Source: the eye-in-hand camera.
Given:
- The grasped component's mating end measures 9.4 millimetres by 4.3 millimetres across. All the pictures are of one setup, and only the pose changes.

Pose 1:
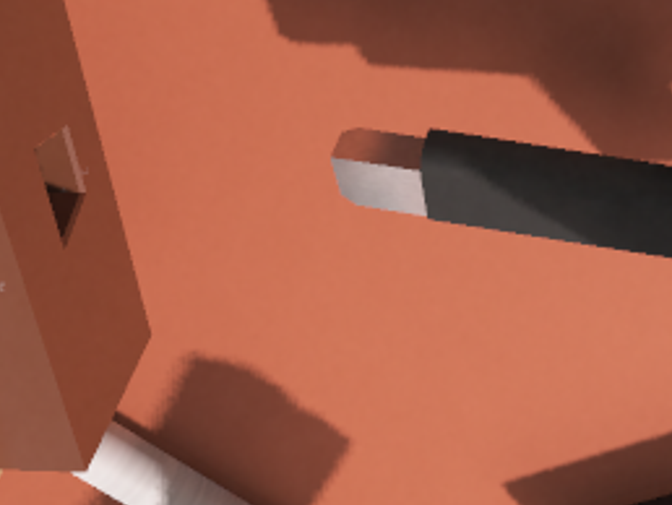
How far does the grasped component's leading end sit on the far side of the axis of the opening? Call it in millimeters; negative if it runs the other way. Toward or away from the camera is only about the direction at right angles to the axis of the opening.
4.3

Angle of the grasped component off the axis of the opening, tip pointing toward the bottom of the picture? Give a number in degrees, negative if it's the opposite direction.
-7

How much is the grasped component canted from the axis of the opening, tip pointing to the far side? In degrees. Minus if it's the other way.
1

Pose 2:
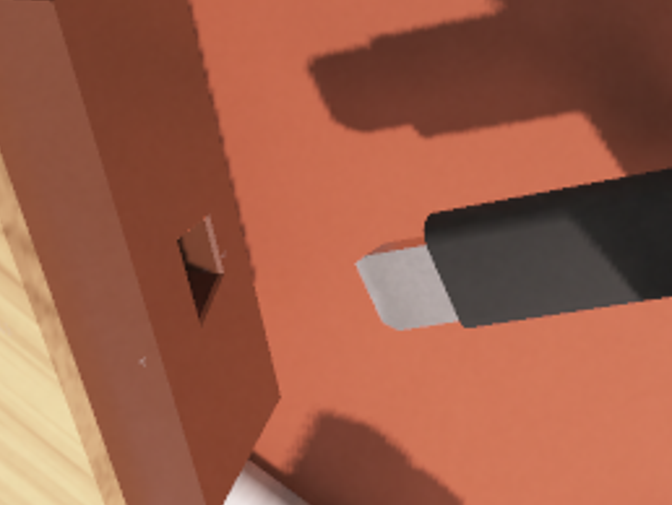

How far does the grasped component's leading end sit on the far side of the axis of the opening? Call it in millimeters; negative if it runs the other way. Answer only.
3.8

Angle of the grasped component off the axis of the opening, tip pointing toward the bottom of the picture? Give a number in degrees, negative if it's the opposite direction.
14

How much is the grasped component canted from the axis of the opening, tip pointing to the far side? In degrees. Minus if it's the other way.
11

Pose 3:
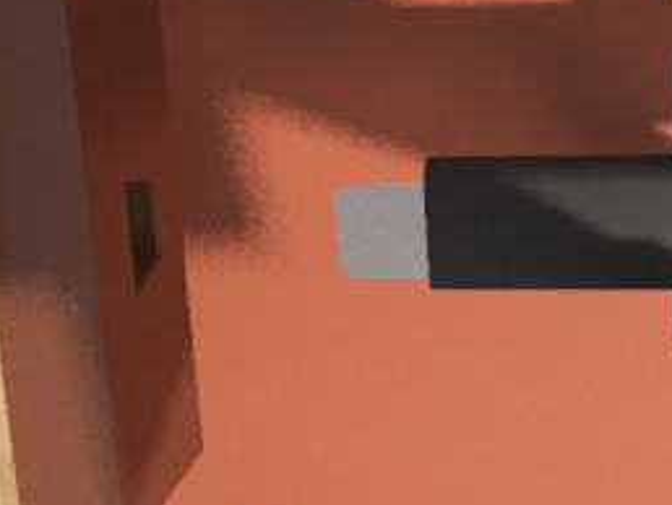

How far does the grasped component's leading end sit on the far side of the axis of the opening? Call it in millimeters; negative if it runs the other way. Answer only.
0.5

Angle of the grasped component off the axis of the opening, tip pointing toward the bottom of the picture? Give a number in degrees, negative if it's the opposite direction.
0

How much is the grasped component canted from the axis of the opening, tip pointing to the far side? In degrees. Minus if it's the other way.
0

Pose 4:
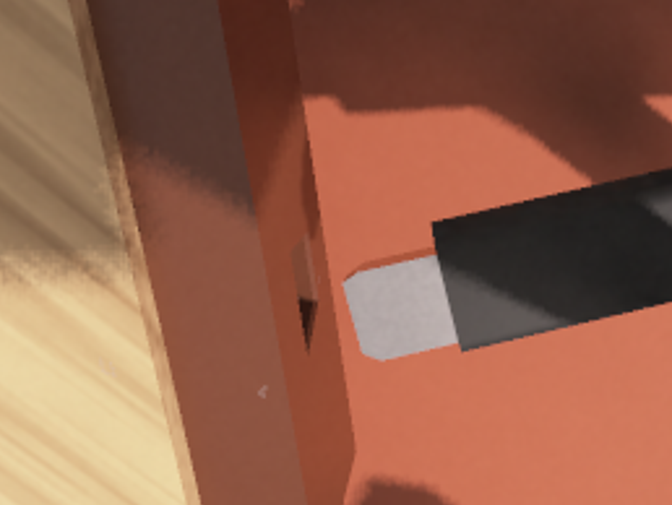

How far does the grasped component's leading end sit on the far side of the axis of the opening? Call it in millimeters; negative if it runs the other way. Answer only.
-3.3

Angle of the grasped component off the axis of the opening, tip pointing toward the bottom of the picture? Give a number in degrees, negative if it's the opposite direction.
11

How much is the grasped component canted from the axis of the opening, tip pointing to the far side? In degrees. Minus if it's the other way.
-3

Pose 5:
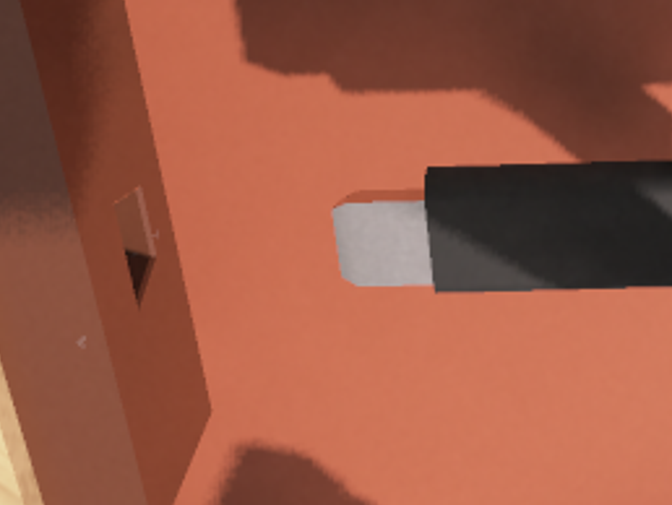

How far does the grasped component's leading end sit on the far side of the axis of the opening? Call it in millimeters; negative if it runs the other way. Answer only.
0.0

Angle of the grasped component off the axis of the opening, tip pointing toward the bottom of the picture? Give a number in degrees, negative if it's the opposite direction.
0

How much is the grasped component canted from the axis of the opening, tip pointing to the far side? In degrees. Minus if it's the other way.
0

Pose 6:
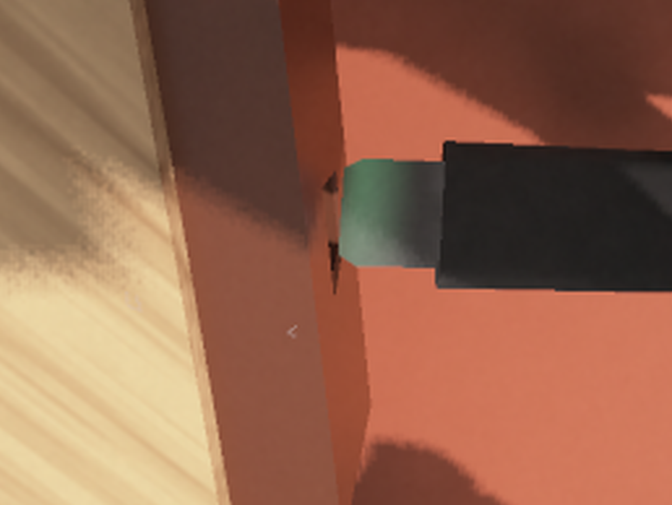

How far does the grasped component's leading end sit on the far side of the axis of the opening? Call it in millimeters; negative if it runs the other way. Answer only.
-3.8

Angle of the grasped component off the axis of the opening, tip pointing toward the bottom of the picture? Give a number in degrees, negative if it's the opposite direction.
-3

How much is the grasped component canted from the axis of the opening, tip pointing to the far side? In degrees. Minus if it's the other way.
-10

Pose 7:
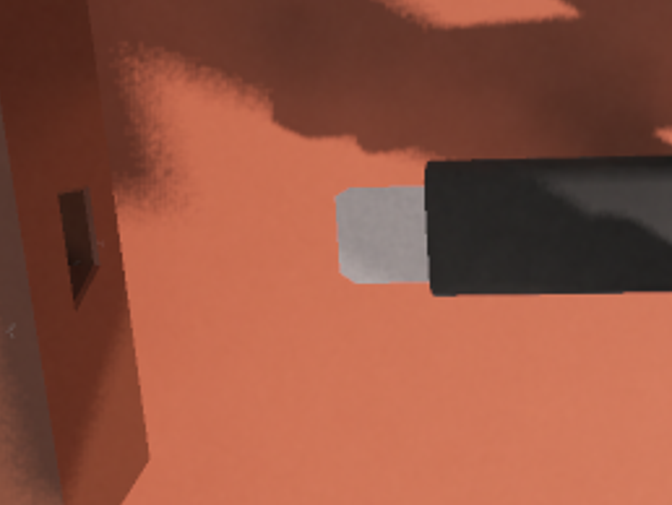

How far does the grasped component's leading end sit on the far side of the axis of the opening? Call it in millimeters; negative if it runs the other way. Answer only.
5.4

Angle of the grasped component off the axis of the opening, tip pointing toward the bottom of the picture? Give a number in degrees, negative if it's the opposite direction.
0

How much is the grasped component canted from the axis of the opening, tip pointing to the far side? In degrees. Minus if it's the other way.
4

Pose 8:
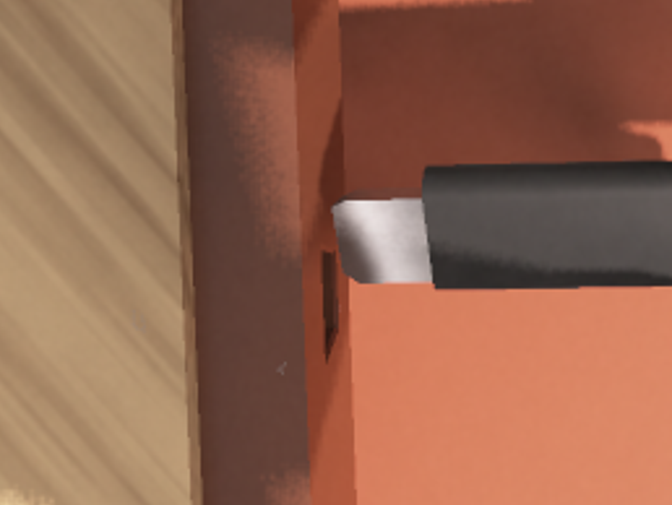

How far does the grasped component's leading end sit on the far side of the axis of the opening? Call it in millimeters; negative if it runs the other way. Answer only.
-4.5

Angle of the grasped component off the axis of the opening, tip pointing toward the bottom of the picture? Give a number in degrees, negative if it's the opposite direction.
0

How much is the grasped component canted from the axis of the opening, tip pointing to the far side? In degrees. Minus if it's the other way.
2
